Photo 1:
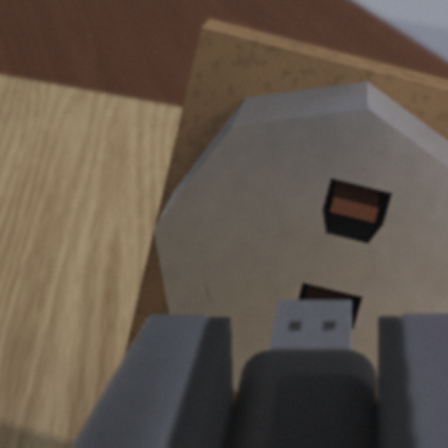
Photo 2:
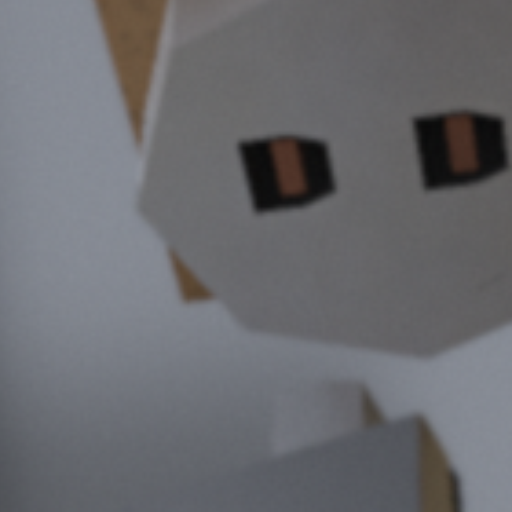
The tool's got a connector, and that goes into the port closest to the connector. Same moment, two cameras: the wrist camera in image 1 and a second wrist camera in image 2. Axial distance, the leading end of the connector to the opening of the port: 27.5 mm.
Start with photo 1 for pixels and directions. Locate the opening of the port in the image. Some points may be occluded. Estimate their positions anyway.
(354, 212)
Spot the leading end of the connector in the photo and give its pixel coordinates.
(315, 330)
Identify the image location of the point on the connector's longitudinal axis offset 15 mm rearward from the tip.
(307, 412)
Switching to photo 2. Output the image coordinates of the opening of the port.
(288, 172)
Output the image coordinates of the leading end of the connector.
(334, 412)
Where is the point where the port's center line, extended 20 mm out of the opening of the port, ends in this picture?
(288, 324)
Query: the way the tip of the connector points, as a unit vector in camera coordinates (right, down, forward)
[0.01, -0.69, 0.72]
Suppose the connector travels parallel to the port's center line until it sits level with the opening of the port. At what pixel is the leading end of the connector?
(330, 195)
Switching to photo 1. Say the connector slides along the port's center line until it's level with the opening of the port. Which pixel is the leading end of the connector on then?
(324, 228)
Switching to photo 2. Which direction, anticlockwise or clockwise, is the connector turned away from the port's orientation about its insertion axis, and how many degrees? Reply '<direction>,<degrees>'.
anticlockwise,14.9
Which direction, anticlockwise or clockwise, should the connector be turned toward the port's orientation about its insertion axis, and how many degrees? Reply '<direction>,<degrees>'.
clockwise,14.9
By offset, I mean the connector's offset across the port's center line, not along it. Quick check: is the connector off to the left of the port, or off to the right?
It's off to the right.
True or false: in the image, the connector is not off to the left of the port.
True
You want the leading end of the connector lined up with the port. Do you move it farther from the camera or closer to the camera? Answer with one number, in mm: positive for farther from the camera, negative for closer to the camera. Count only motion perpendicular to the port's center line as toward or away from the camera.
-2.8
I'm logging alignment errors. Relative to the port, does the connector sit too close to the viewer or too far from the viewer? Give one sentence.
It sits too far from the viewer.
